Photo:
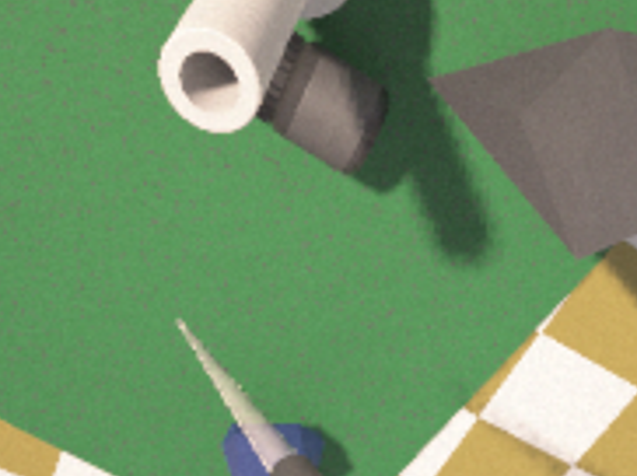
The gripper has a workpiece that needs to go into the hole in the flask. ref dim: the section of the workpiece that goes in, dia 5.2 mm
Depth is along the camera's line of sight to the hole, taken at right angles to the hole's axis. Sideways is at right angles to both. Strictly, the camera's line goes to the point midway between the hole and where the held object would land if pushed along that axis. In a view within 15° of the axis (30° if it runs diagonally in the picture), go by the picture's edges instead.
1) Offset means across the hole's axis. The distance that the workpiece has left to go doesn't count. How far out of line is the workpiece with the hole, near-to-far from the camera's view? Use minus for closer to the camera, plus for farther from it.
+33 mm

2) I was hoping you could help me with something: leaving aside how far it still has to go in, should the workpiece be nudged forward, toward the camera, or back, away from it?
forward

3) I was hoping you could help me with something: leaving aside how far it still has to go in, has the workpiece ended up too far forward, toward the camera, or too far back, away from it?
back

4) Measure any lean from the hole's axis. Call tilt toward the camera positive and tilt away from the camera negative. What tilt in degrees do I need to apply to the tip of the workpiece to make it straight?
+24°

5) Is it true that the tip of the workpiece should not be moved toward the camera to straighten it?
No

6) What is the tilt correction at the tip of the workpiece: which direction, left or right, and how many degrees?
Right, 23°

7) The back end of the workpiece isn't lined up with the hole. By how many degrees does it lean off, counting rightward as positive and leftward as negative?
+23°
